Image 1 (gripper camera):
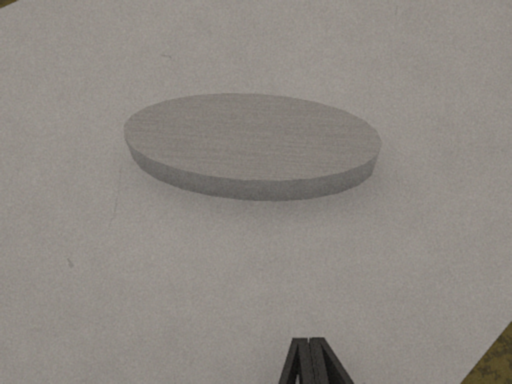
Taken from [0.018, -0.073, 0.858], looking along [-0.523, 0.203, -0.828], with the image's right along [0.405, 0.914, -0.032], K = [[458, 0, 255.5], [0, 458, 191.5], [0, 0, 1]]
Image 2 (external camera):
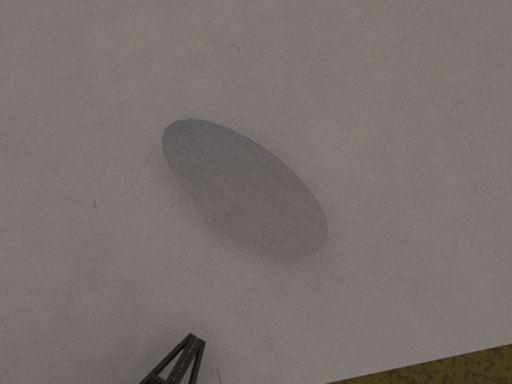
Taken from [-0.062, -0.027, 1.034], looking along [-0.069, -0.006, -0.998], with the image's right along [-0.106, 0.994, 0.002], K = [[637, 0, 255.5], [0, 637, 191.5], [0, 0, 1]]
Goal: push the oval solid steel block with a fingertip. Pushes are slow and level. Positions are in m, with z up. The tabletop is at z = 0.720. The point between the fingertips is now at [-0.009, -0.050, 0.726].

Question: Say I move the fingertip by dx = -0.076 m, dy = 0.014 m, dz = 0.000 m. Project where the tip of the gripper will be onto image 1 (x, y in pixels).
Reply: [247, 146]

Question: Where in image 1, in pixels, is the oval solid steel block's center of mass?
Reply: [250, 145]

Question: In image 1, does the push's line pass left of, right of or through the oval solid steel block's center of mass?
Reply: Through it

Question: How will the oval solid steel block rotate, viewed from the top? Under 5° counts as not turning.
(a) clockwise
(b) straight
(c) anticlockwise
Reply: b

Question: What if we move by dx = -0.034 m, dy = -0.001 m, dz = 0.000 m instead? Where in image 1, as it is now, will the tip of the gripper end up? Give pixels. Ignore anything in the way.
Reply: [256, 255]
